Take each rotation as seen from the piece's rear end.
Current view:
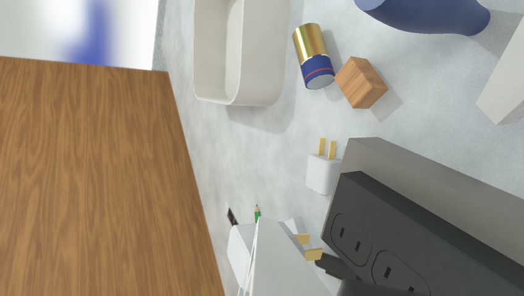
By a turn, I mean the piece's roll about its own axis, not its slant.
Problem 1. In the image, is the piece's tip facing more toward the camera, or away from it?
Away
